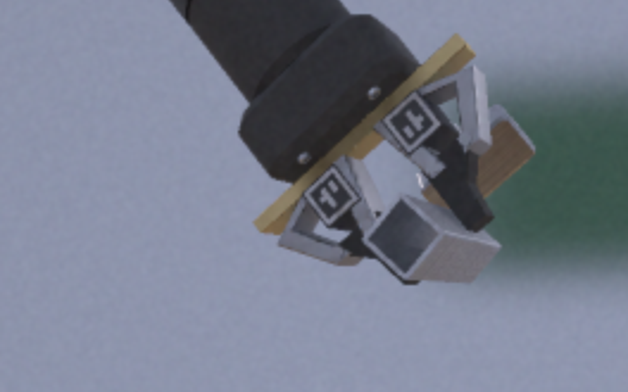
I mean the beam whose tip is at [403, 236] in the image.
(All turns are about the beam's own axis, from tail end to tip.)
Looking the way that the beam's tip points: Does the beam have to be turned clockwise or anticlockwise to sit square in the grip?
anticlockwise
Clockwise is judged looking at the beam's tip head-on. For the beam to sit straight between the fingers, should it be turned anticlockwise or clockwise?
clockwise
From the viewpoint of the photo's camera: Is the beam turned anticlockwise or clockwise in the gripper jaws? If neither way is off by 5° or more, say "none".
anticlockwise
